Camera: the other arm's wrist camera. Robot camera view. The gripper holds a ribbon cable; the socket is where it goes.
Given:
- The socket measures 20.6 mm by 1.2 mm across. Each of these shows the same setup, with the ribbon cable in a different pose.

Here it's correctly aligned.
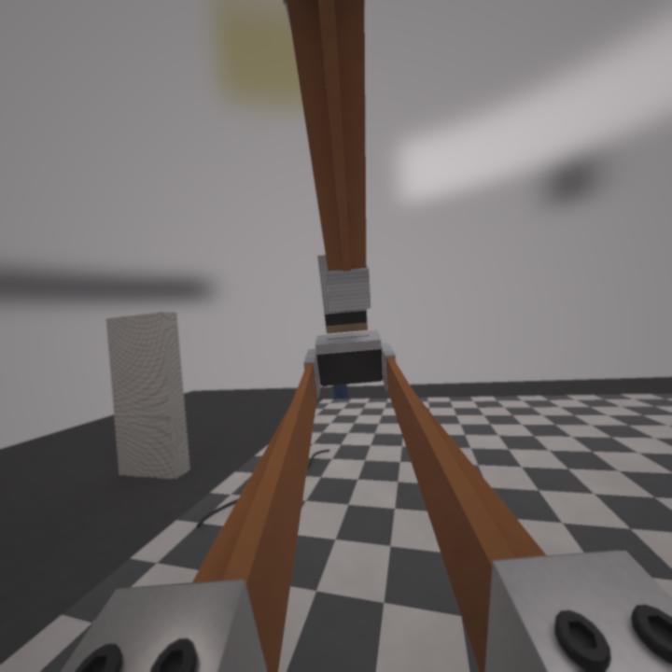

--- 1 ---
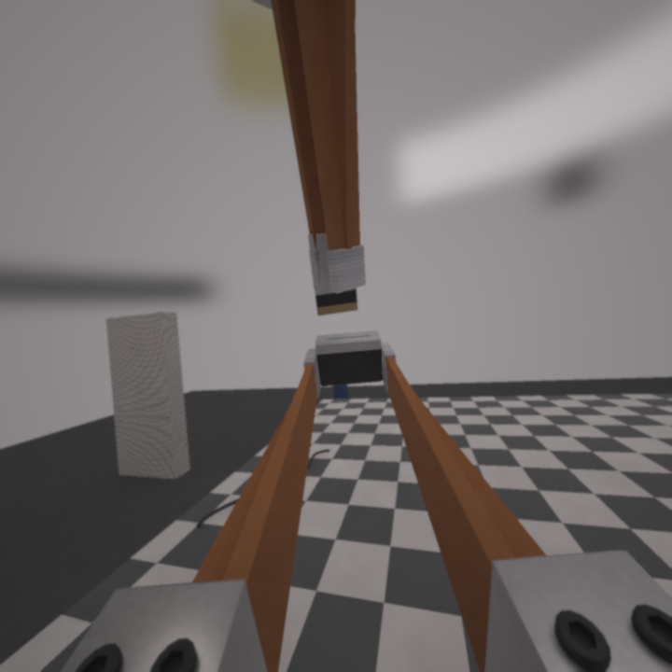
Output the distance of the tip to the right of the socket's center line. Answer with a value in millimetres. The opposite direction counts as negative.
-3.5
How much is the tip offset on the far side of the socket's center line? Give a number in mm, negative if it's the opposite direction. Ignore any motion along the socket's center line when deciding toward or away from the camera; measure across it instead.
4.1
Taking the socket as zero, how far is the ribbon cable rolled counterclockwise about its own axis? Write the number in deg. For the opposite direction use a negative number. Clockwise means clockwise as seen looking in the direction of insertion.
13.1
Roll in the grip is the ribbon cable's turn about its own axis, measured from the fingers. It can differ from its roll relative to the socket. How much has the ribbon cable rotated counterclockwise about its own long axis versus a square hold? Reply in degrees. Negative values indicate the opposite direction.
-29.0
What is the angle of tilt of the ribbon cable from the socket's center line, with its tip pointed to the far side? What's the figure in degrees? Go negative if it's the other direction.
-3.2
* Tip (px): (338, 312)
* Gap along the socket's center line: 11.5 mm

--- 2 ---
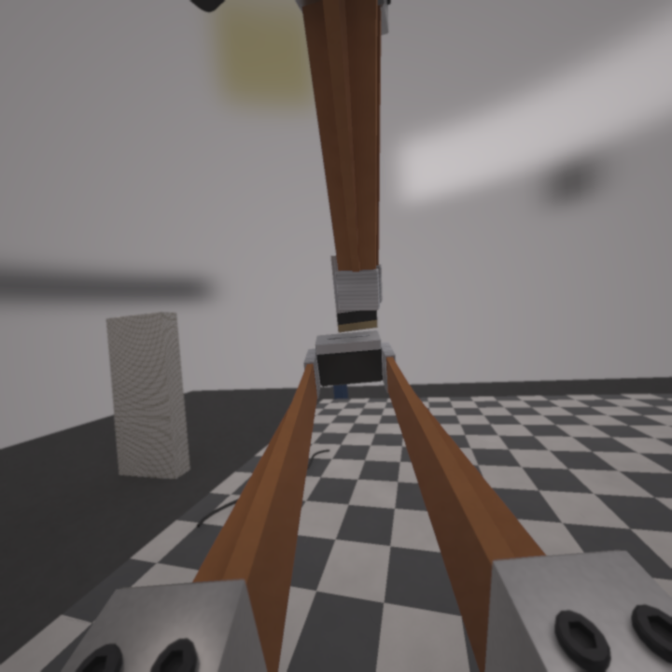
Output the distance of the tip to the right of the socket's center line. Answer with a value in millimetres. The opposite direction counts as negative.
5.4
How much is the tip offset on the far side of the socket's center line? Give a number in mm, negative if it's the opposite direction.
3.9
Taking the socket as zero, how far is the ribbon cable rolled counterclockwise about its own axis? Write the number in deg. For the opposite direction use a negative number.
7.2
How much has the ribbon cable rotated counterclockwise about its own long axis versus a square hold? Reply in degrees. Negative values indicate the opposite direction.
22.5
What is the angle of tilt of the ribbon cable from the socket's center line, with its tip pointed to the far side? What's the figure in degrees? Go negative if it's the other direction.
-2.1
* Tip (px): (358, 330)
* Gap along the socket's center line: 1.7 mm

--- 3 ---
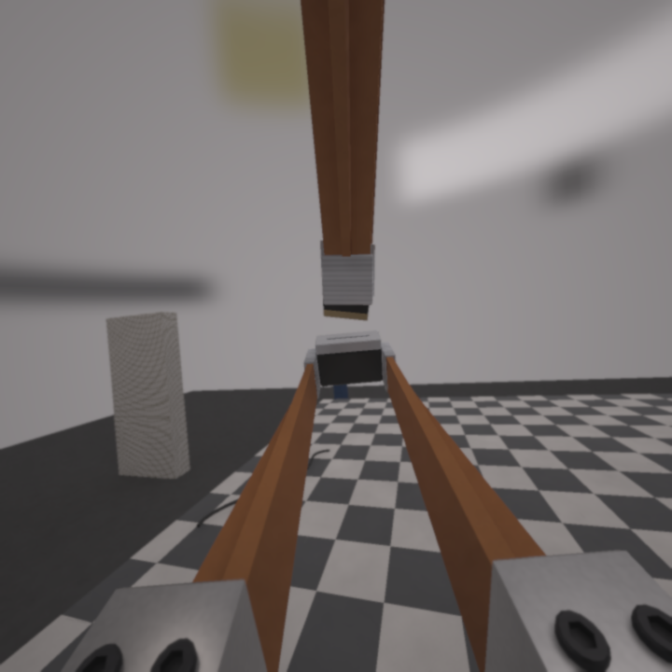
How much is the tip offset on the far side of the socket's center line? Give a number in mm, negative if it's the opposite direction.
-5.5
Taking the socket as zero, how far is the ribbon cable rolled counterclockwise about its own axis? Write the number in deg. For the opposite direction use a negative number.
-9.5
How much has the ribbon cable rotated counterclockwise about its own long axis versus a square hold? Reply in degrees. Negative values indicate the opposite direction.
2.3
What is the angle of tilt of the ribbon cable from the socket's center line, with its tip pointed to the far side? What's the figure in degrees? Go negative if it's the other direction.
23.3
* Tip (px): (345, 318)
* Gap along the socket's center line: 11.9 mm
